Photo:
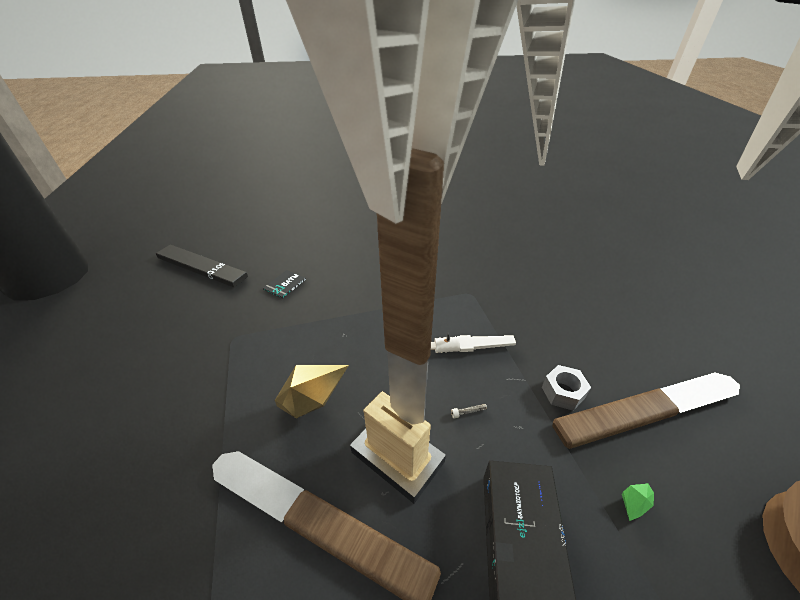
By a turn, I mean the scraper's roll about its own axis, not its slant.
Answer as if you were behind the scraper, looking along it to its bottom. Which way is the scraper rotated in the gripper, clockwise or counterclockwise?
counterclockwise
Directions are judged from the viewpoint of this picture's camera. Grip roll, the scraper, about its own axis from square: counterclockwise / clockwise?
counterclockwise
